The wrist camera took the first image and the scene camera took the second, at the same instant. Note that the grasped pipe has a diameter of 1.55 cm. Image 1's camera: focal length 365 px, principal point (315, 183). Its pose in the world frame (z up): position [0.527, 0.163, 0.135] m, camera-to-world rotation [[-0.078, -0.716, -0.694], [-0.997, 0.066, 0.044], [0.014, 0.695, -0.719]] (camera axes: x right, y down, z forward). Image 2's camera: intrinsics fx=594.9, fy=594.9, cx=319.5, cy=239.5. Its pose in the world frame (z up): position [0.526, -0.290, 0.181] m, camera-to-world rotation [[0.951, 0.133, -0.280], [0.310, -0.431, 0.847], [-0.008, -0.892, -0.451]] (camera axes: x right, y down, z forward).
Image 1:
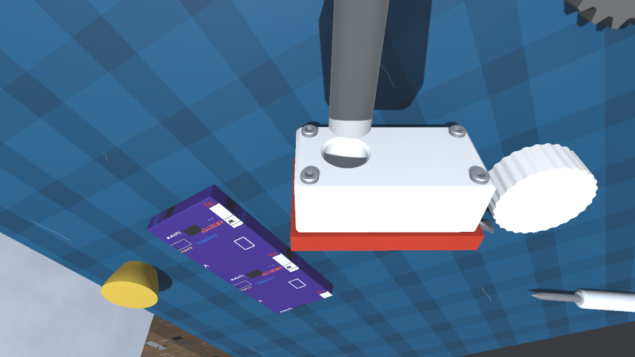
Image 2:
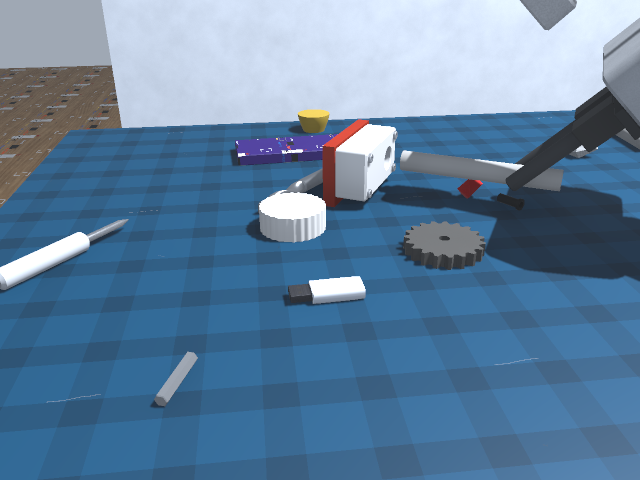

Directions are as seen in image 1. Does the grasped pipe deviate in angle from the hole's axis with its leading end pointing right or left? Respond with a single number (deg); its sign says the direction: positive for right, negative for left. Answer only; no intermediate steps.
0

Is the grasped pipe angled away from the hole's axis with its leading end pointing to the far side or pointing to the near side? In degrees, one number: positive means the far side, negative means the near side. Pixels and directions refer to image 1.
0

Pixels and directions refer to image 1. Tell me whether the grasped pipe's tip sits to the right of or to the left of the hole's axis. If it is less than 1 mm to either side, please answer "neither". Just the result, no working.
neither

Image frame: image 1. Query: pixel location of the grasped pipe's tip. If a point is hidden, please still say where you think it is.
(349, 125)

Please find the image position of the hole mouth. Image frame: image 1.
(345, 151)

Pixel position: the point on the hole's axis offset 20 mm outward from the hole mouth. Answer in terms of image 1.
(349, 107)

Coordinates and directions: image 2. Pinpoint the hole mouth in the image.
(388, 158)

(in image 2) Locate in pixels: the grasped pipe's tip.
(402, 160)

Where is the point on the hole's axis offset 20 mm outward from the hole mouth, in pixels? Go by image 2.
(412, 161)

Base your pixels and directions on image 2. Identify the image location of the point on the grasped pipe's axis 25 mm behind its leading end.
(433, 164)

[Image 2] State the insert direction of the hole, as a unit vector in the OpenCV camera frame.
[-0.92, -0.17, 0.36]

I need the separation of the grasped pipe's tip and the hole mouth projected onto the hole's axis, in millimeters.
12

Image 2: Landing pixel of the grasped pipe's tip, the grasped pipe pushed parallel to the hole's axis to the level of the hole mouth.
(387, 158)

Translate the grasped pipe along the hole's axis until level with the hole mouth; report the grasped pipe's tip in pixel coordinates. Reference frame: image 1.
(347, 151)

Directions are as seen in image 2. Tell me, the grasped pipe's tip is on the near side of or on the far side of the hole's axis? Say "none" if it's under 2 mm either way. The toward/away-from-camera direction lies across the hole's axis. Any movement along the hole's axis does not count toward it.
none
